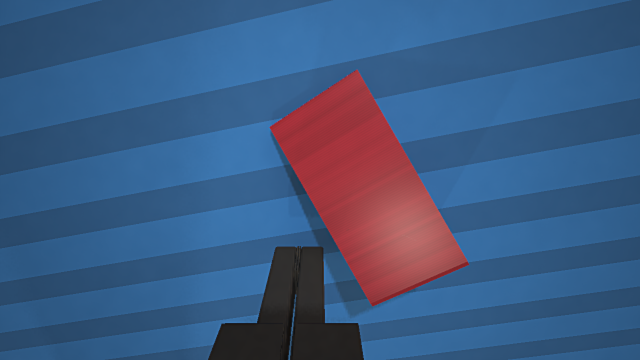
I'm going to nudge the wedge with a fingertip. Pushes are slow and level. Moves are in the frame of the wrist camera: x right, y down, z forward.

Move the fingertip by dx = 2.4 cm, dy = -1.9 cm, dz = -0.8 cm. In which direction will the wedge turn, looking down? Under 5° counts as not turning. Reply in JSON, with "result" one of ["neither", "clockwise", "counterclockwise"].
{"result": "neither"}
